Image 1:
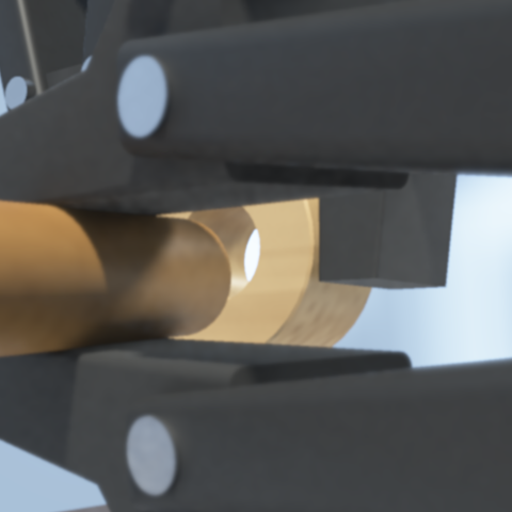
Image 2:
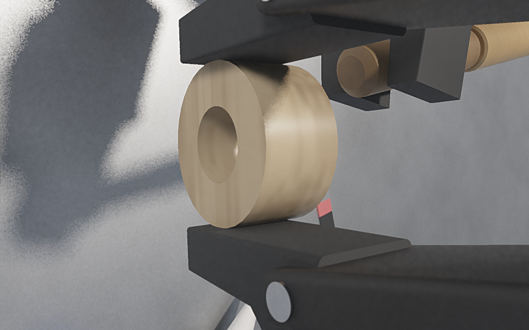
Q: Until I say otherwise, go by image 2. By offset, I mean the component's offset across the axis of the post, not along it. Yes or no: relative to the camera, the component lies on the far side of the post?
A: No

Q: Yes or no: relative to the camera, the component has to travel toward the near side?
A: No

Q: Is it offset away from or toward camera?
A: Toward

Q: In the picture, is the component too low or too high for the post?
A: It's too low in the picture.

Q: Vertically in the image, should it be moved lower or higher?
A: Higher

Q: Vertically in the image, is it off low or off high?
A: Low

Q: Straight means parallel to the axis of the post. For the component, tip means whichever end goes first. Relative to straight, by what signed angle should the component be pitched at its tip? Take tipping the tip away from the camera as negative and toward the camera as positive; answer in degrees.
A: -3°

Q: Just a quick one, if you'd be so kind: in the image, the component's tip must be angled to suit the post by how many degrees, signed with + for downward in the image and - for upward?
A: -12°
